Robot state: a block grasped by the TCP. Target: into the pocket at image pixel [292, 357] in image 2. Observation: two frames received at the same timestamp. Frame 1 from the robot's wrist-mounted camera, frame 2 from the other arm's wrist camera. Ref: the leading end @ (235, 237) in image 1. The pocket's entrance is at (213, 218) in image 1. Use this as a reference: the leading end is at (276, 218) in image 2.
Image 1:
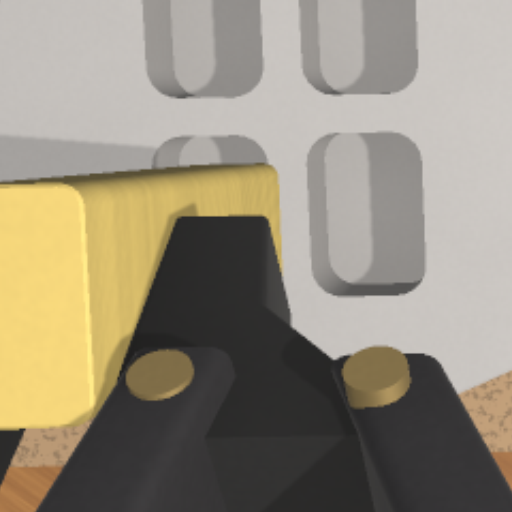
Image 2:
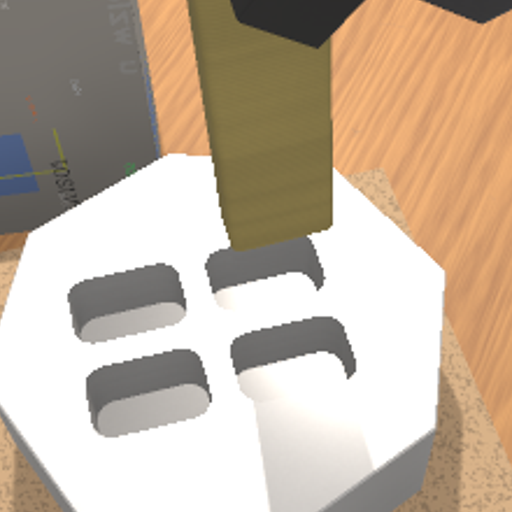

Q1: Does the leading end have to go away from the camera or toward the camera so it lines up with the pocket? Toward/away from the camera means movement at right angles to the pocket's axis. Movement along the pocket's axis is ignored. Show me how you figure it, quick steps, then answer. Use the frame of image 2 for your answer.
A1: Image 2: leading end at (276, 218), pocket at (292, 357)
Image 1: leading end at (235, 237), pocket at (213, 218)
Let g be the gap along the axis, d the offset away from image 2's camera, and s the offset to the right in image 2
s ≈ -2.2 mm
In image 2 it looks 22.2 mm out along the axis: 0.53 g + 0.85 d + 0.01 s = 22.2
In image 1 it looks -1.6 mm out along the axis: 0.26 g - 0.82 d + 0.5 s = -1.6
Solving: g = 27.1 mm, d = 9.2 mm
=> toward

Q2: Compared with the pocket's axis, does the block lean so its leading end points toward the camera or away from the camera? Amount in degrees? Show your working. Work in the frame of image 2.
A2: Leading end at (276, 218)
30 mm back along its center line: (263, 68)
If it were straight, that would be at (271, 71)
The difference has a component of 2.8 px away from the camera
At about 5.25 px/mm, that's 2.8 / 5.25 = 0.5 mm
Its rear end leans asin(0.5 / 30) = 1° that way, so its leading end points toward the camera
=> 1° toward

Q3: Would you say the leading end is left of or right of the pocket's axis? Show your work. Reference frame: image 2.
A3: Leading end at (276, 218), pocket at (292, 357)
Gap along the axis ≈ 27.2 mm
Pushed straight in, it lands at (279, 315)
Its miss has a component of 12.3 px left
Scale that way ≈ 5.52 px/mm
Offset = 12.3 / 5.52 = 2.2 mm
=> left

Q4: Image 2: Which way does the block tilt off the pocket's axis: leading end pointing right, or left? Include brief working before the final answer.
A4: Leading end at (276, 218)
30 mm back along its center line: (263, 68)
If it were straight, that would be at (271, 71)
The difference has a component of 8.1 px left
At about 7.49 px/mm, that's 8.1 / 7.49 = 1.1 mm
Its rear end leans asin(1.1 / 30) = 2° that way, so its leading end points right
=> right
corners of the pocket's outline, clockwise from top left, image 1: (150, 137), (266, 134), (274, 298), (159, 301)
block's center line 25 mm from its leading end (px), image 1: (180, 255)
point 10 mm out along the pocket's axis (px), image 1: (192, 225)
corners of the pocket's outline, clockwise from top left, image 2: (224, 337), (338, 310), (362, 378), (244, 406)
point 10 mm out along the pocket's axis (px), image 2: (292, 326)
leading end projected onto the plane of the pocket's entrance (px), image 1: (285, 217)
